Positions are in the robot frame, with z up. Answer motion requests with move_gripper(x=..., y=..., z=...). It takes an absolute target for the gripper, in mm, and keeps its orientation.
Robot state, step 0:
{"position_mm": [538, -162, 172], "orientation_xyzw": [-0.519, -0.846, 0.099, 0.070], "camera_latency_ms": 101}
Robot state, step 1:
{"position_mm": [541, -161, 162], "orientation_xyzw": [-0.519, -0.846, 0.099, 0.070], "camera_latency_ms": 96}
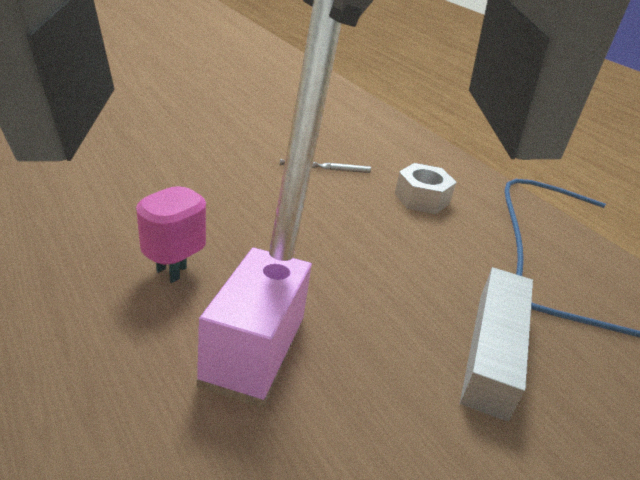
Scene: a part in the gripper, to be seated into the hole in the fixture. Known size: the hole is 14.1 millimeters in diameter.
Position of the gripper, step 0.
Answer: [538, -162, 172]
